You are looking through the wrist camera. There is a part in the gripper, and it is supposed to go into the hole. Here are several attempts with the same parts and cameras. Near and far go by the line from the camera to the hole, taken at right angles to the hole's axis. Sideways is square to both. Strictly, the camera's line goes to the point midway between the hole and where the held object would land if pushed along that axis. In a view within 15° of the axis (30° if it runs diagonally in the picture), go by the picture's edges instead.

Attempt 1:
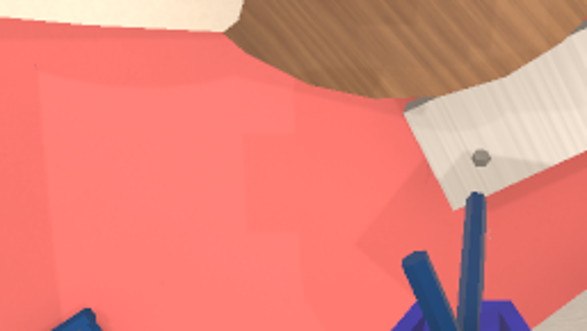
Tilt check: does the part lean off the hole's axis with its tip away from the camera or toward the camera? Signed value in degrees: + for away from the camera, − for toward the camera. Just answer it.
-6

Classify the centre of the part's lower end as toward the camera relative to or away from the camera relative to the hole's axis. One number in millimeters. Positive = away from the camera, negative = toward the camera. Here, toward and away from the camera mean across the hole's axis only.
-1

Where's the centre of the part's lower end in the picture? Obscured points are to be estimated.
[476, 200]

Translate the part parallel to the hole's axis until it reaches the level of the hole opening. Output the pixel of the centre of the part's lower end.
[479, 153]

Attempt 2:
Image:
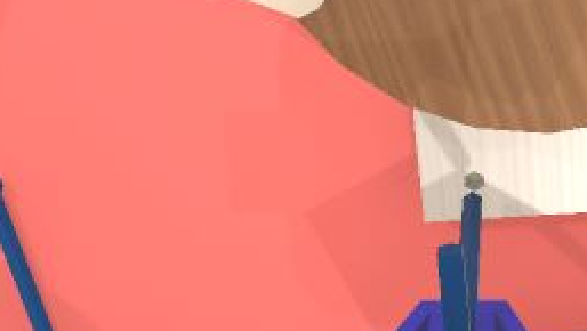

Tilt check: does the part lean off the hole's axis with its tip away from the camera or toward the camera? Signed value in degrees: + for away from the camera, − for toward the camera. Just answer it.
0

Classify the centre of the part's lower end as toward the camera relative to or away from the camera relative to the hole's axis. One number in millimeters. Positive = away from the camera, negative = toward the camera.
0

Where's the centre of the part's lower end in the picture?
[472, 200]

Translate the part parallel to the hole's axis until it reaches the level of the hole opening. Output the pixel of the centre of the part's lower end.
[474, 181]

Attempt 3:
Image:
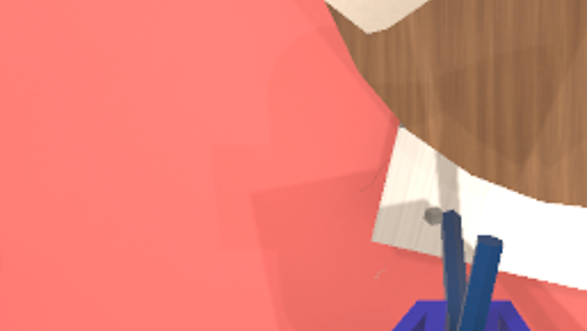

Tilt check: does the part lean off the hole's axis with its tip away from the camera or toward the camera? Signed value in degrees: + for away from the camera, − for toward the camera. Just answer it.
5

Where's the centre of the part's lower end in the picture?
[450, 218]

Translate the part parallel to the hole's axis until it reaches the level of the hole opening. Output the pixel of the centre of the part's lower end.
[450, 216]

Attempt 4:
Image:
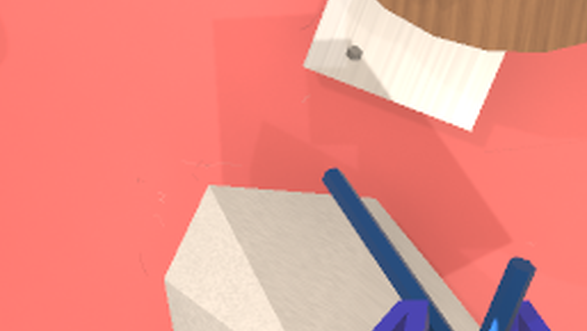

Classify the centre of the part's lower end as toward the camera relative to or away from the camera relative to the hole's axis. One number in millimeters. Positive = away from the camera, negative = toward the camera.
-3

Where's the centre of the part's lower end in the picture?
[331, 175]

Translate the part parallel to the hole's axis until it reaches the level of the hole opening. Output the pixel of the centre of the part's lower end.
[377, 46]
